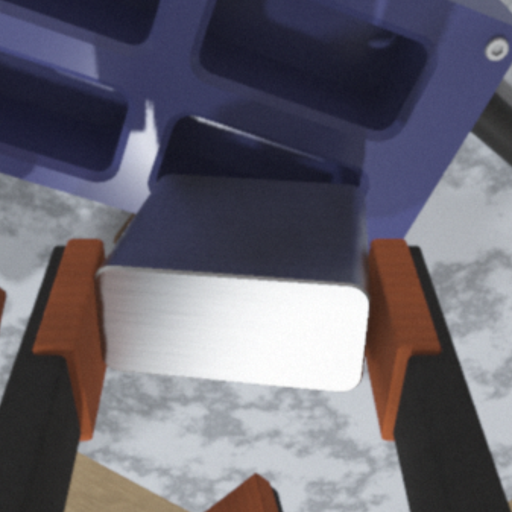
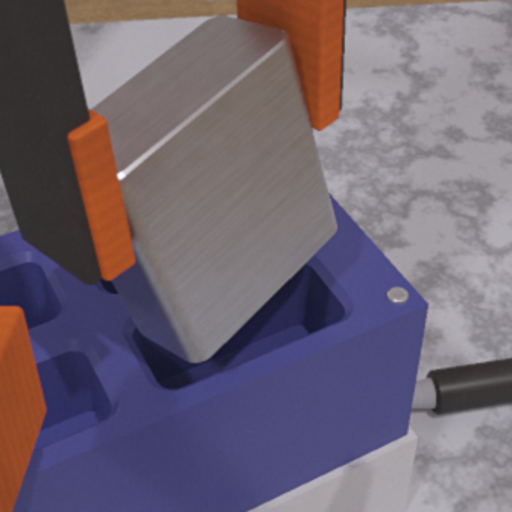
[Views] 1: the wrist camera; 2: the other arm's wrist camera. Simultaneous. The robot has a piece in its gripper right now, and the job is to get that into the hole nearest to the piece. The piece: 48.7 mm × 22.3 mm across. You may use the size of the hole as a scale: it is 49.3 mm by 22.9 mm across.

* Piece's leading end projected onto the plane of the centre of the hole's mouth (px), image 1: (257, 191)
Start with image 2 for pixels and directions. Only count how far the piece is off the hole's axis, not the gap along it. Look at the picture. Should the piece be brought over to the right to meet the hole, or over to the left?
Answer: left
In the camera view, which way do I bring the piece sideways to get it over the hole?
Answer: To the left
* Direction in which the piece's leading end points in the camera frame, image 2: [0.23, 0.63, 0.74]
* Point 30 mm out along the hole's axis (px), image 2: (231, 221)
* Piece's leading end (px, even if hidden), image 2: (240, 277)
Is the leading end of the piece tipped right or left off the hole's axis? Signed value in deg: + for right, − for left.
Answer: +13
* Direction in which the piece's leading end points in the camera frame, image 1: [0.14, -0.46, 0.88]
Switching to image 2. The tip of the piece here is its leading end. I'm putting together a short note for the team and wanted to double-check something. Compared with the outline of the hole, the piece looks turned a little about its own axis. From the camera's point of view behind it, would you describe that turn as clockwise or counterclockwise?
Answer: Counterclockwise
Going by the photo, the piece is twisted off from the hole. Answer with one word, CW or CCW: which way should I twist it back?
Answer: CW
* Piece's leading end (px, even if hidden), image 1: (258, 223)
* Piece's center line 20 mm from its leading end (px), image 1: (248, 260)
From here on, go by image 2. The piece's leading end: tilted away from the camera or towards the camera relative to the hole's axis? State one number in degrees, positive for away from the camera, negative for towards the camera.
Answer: -2
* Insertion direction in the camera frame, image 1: [0.00, -0.62, 0.79]
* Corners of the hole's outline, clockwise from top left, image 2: (125, 322), (305, 253), (352, 310), (163, 389)
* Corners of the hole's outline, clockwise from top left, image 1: (178, 114), (367, 177), (329, 248), (151, 193)
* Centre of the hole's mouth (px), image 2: (239, 316)
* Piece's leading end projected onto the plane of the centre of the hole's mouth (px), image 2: (243, 320)
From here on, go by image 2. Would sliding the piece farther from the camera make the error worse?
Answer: No
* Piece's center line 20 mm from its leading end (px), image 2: (213, 210)
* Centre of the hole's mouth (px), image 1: (258, 185)
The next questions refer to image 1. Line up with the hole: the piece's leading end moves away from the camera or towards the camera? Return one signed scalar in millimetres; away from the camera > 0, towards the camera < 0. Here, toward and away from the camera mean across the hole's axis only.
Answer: -2
